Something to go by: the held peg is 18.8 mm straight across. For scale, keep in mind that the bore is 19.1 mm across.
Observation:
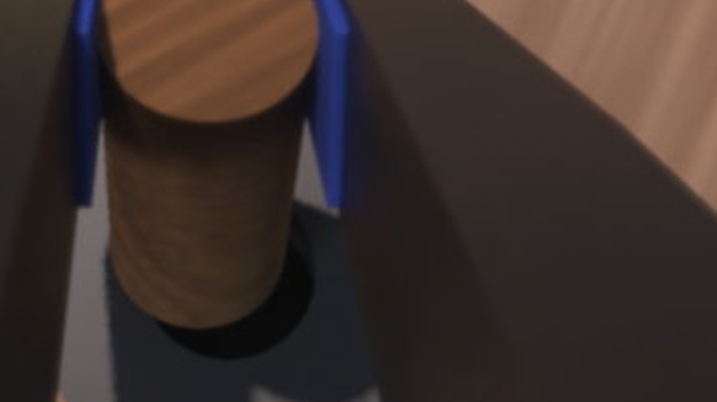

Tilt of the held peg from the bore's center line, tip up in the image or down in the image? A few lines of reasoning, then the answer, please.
Tip at [198, 245]
30 mm back along its center line: [204, 103]
If it were straight, that would be at [174, 180]
The difference has a component of 79.6 px up in the image
At about 10.75 px/mm, that's 79.6 / 10.75 = 7.4 mm
Its rear end leans asin(7.4 / 30) = 14° that way, so its tip points down in the image
Final answer: down
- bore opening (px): [227, 270]
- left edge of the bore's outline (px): [140, 271]
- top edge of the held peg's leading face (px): [197, 168]
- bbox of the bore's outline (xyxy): [141, 184, 315, 359]
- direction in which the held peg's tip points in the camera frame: [0.00, 0.58, 0.82]
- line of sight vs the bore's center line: 10°
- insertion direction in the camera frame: [0.09, 0.36, 0.93]
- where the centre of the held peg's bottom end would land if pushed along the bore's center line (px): [199, 249]
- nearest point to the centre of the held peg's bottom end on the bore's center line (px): [226, 266]
